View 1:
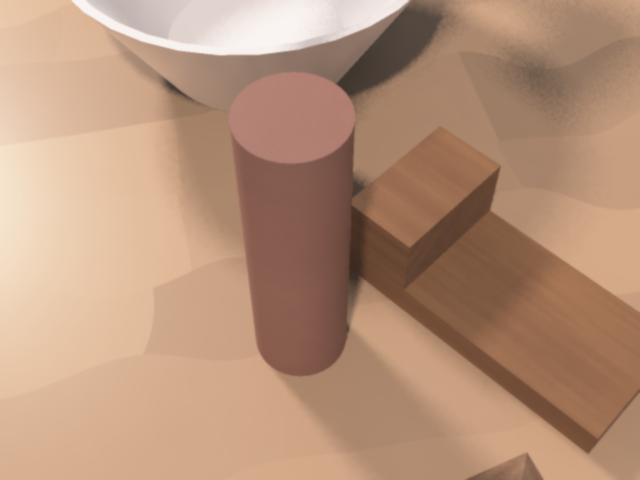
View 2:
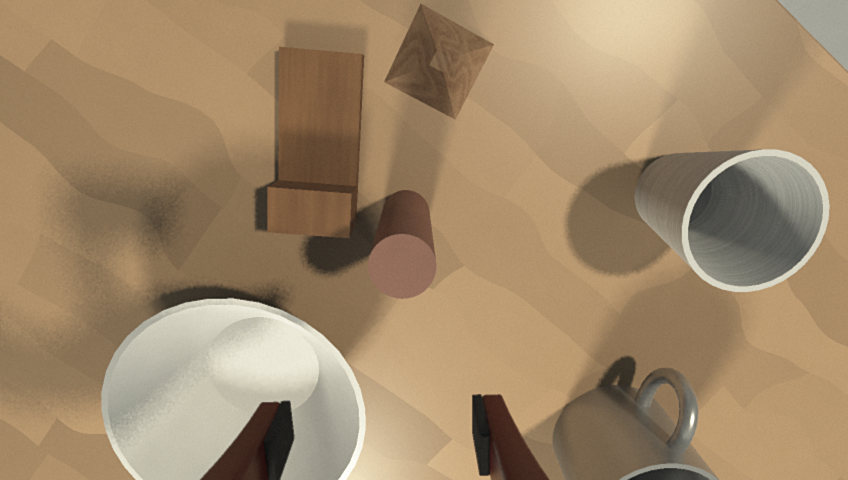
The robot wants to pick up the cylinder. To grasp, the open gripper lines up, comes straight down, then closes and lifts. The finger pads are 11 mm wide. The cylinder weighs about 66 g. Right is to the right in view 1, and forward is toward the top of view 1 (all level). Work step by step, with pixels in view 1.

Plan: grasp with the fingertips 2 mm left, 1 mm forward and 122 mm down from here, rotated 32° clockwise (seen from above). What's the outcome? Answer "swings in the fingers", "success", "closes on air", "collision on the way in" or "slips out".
Open fingertips: [208, 174] and [366, 129]
Their height above the table: 88 mm
Way in: clear.
The fingers overlap it by 16 mm from their tips.
Width at the pads: 29 mm
Once gripped, the pads press on it head-on.
Weight: about 66 g
Center of mass: [297, 244], 4 mm horizontally from the middle of where it's gripped
The pads can hold that.
Answer: success
